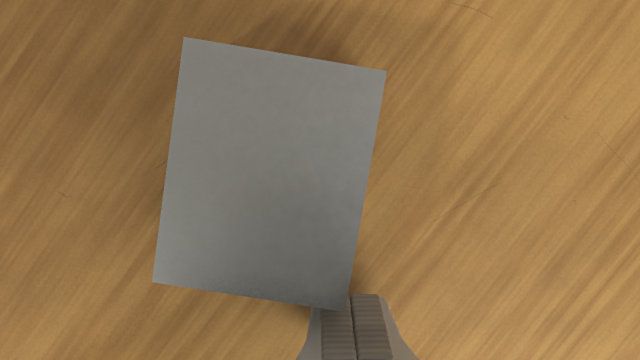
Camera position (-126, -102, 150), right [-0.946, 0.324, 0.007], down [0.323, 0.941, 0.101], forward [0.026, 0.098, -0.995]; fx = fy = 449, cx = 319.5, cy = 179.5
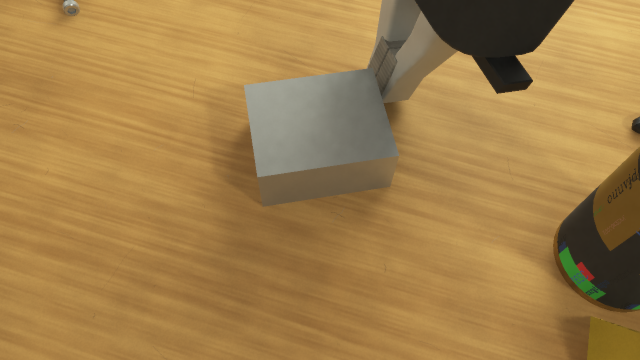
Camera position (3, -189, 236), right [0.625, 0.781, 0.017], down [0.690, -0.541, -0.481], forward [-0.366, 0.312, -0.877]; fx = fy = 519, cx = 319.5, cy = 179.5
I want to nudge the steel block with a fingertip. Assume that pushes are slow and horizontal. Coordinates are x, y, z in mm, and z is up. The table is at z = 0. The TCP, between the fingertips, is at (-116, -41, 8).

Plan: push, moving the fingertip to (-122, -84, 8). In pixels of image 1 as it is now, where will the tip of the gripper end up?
(325, 191)

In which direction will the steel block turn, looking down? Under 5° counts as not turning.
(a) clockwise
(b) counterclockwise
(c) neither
b

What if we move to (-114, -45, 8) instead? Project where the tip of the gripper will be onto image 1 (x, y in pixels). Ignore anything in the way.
(340, 311)
